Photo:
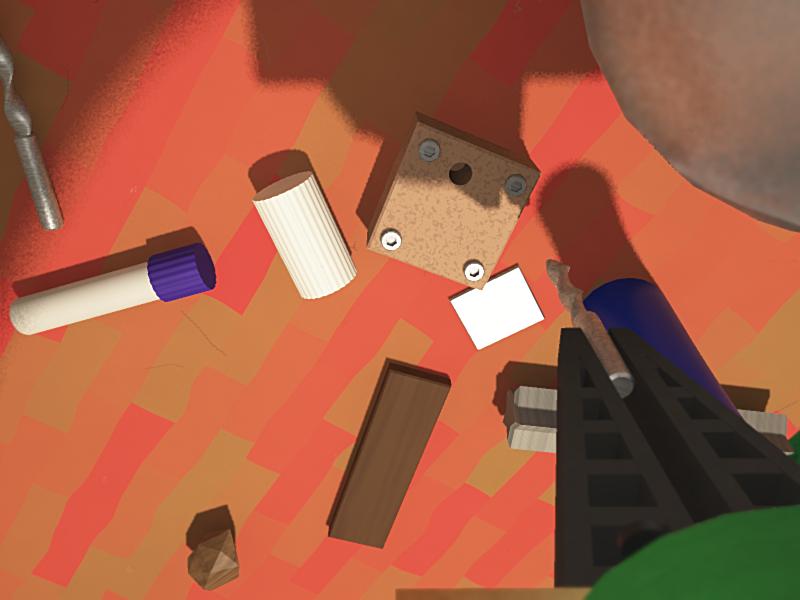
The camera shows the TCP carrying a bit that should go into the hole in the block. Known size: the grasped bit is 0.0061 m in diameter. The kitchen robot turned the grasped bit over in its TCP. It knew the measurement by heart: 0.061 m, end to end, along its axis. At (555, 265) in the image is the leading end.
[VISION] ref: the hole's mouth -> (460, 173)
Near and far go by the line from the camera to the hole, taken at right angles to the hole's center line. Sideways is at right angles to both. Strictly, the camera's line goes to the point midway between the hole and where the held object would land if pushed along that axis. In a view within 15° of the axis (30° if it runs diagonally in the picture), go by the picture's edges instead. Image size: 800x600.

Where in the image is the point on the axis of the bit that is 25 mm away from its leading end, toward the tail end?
(576, 305)

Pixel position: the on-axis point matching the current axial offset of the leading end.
(464, 185)

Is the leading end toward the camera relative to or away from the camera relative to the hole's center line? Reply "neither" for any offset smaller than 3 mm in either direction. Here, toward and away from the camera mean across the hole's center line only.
away

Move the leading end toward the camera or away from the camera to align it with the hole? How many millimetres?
32.0 mm toward

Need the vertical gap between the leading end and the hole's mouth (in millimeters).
10.9

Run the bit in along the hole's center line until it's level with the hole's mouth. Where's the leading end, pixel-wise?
(547, 250)

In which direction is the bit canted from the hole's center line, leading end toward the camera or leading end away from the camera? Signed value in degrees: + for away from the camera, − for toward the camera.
0.7

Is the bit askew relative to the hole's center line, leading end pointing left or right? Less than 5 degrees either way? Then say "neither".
neither
